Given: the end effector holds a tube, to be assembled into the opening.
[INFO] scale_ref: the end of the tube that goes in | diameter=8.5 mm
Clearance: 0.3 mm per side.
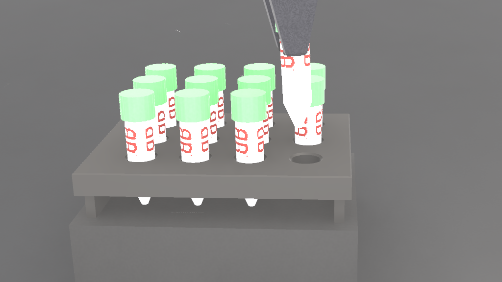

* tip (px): (298, 127)
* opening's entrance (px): (305, 158)
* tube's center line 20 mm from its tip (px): (295, 60)
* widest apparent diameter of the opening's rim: 30 px
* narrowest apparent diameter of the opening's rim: 10 px
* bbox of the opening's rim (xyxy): [291, 153, 320, 163]
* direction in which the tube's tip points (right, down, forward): [0.06, 0.97, 0.23]
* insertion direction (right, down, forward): [0.03, 0.95, 0.32]
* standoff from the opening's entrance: 10.5 mm
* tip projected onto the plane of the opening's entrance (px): (299, 160)
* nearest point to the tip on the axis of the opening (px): (305, 125)

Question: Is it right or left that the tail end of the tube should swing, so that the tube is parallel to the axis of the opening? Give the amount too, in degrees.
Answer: right, 2°

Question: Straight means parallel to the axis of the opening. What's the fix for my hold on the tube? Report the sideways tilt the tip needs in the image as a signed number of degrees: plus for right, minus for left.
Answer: -2°

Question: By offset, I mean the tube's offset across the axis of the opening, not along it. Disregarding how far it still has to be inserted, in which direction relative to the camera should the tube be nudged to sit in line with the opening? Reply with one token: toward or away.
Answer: away

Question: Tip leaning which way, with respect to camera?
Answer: Toward the camera.

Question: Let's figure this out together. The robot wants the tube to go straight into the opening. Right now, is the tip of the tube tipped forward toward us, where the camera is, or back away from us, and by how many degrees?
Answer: Forward toward us, 6 degrees.

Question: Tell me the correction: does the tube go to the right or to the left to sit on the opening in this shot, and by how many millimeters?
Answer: To the right, 2.1 millimeters
